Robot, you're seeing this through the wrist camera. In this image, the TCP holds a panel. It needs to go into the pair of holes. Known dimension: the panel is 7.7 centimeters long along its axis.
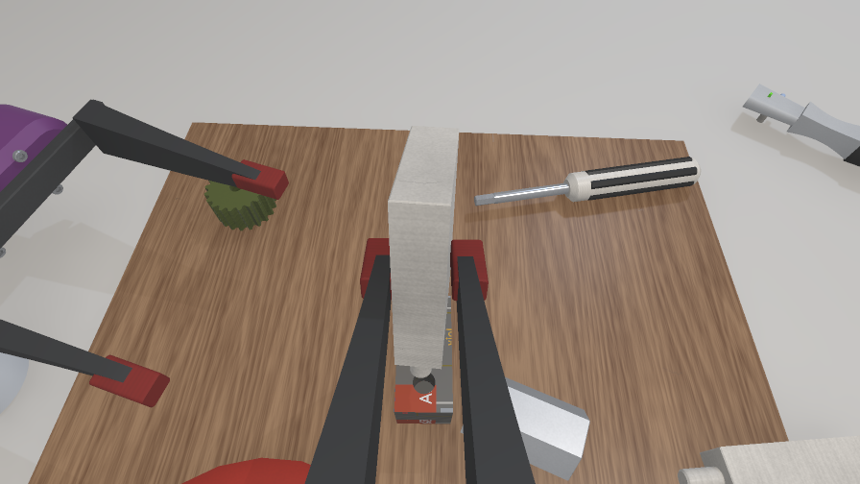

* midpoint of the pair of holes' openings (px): (424, 349)
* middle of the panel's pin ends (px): (424, 342)
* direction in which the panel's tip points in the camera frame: [-0.02, 0.79, 0.61]
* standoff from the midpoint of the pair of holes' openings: 8.7 mm
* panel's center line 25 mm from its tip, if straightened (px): (424, 316)
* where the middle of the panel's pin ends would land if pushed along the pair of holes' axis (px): (424, 349)

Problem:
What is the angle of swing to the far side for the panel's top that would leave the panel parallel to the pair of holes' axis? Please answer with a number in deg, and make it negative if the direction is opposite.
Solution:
-20

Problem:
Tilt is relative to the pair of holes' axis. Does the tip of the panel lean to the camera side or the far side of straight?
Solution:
It leans to the camera side, by 20°.

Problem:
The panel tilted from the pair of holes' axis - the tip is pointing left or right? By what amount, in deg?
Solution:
1° left

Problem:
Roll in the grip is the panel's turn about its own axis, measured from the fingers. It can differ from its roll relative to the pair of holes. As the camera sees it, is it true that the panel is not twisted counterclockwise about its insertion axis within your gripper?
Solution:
Yes

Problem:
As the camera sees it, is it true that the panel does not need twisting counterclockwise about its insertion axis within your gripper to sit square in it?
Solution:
No

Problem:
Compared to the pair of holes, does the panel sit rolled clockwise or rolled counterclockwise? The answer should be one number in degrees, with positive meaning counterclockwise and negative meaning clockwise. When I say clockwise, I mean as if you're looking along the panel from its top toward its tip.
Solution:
-5

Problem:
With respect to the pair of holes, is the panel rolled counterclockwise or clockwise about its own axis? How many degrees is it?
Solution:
5° clockwise

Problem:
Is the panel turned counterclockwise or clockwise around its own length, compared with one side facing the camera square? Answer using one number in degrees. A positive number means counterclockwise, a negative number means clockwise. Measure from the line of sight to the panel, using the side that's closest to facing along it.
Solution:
-5
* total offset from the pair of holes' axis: 0.1 mm
